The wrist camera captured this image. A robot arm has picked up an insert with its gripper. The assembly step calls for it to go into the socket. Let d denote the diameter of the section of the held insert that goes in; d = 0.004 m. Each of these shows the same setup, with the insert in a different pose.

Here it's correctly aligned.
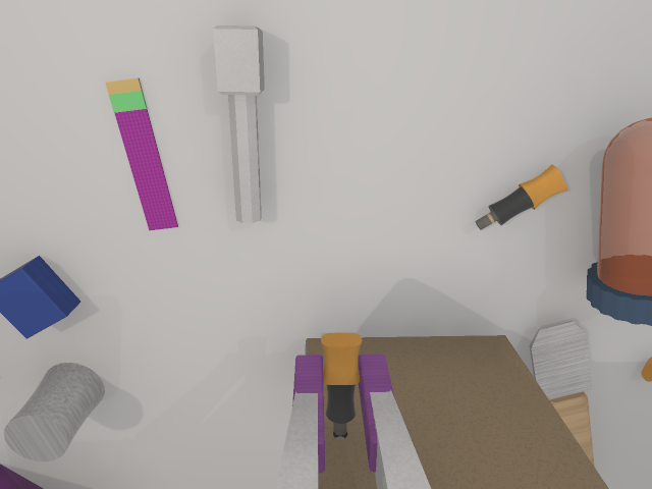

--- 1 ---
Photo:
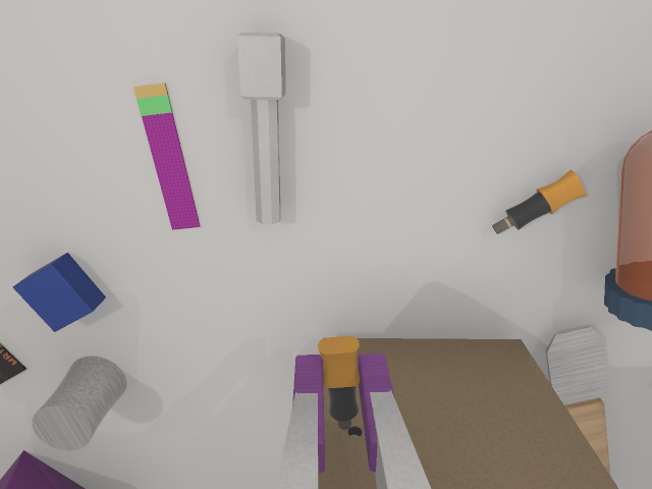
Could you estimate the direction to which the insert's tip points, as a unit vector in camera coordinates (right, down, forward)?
[0.08, 0.86, 0.51]

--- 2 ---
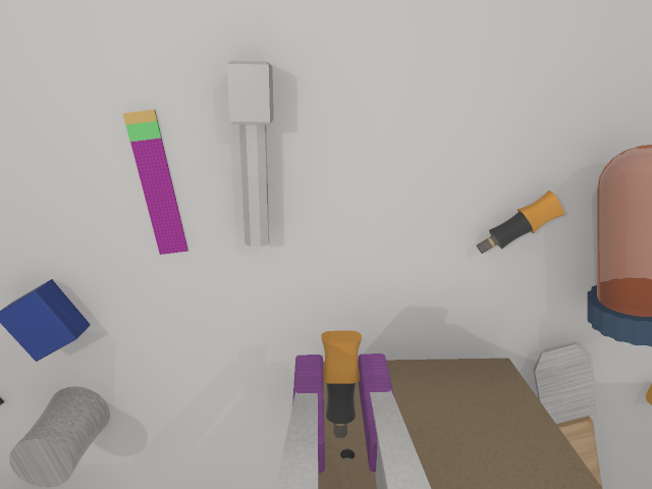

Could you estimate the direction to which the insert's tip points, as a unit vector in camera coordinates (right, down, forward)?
[0.00, 0.95, 0.32]
